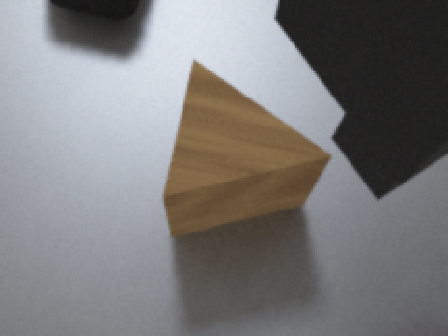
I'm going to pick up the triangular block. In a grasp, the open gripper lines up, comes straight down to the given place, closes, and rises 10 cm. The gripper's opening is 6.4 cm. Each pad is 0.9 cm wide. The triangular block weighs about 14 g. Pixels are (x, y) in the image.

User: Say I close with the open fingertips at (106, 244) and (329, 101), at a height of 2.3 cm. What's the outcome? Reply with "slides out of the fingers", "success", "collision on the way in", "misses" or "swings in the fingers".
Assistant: success
